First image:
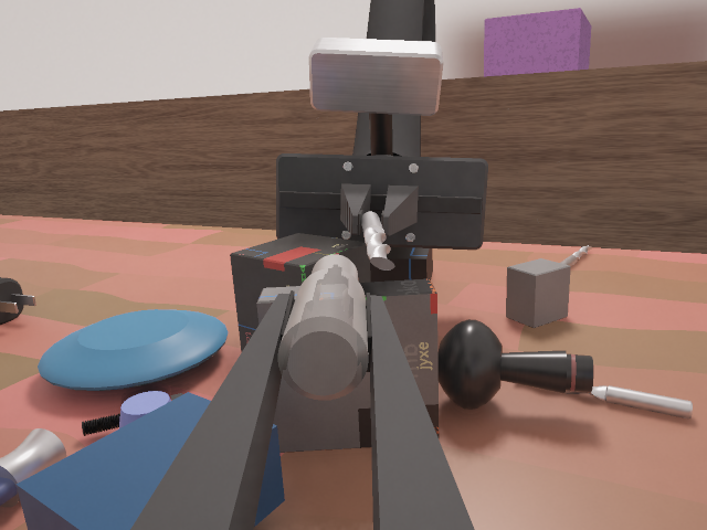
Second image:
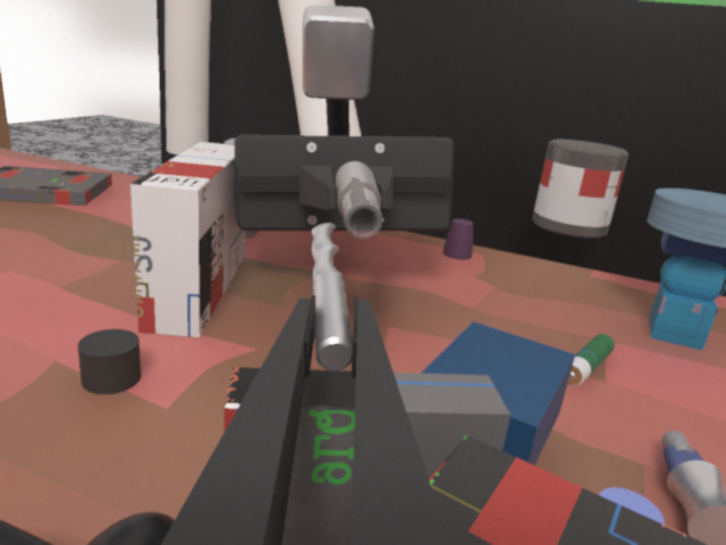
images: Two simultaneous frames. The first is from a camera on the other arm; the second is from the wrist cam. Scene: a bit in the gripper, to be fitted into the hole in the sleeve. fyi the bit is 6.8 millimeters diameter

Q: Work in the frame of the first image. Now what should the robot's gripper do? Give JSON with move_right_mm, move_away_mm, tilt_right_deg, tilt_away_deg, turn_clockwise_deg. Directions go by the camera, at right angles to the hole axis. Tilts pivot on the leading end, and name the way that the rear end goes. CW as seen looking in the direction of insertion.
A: {"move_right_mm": -12.0, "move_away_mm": 0.7, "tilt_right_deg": 1, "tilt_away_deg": 0, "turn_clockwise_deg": 0}
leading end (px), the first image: (382, 263)
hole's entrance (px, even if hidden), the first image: (334, 276)
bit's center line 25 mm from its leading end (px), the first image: (376, 243)
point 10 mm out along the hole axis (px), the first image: (336, 266)
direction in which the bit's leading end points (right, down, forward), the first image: [0.02, 0.25, -0.97]
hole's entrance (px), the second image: (363, 221)
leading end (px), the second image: (323, 229)
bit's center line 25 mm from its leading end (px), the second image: (326, 263)
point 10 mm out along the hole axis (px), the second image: (366, 233)
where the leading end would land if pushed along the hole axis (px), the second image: (323, 218)
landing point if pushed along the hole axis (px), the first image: (384, 273)
